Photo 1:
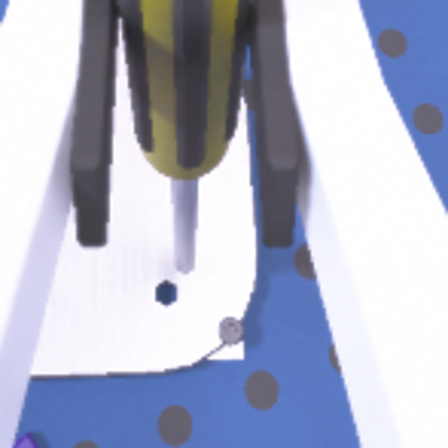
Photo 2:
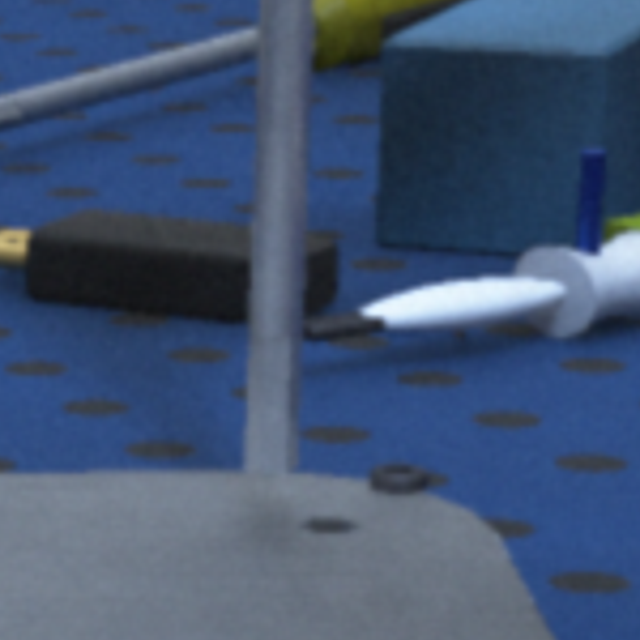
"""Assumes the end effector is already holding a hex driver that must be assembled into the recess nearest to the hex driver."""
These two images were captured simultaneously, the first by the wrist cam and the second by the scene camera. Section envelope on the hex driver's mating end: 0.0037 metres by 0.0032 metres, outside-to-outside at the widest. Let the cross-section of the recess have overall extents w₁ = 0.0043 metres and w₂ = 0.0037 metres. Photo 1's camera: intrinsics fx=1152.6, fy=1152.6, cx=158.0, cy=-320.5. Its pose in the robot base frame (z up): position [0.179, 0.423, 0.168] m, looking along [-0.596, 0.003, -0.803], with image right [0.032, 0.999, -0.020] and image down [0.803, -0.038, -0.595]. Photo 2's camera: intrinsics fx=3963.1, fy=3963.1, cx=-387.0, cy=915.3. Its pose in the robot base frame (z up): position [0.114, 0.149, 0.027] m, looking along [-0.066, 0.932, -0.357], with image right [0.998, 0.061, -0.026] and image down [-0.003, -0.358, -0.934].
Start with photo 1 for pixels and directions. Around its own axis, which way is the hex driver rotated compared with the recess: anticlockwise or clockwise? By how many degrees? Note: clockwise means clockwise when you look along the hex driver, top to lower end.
Unclear from this view: somewhere between 11 degrees clockwise and 22 degrees anticlockwise. A closer look or another angle would help.
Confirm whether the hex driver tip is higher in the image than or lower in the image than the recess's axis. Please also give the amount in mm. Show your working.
Lower end at (185, 263), recess at (166, 293)
Gap along the axis ≈ 3.2 mm
Pushed straight in, it lands at (185, 267)
Its miss has a component of 26.1 px toward the top of the picture
Scale that way ≈ 6.59 px/mm
Offset = 26.1 / 6.59 = 4.0 mm
Final answer: Higher, 4.0 mm
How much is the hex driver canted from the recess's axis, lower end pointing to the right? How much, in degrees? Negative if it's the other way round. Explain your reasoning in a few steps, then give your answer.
Lower end at (185, 263)
50 mm back along its center line: (184, 192)
If it were straight, that would be at (184, 192)
The difference has a component of 0.0 px to the right
At about 7.53 px/mm, that's 0.0 / 7.53 = 0.0 mm
Its top leans asin(0.0 / 50) = 0° that way
Final answer: 0
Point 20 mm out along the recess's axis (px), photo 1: (164, 271)
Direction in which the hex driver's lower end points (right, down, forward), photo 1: [0.02, 0.60, 0.80]
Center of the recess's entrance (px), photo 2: (329, 525)
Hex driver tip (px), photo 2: (271, 470)
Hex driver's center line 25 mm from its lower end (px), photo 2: (283, 115)
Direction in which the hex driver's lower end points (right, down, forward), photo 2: [0.03, 0.93, 0.36]
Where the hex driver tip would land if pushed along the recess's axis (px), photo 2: (269, 514)
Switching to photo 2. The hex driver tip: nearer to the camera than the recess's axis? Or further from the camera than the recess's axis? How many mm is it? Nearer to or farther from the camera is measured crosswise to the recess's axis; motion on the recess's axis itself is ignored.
Further, 2.9 mm
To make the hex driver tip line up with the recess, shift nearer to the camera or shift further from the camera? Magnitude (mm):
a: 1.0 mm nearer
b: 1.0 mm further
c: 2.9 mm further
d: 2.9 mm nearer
d
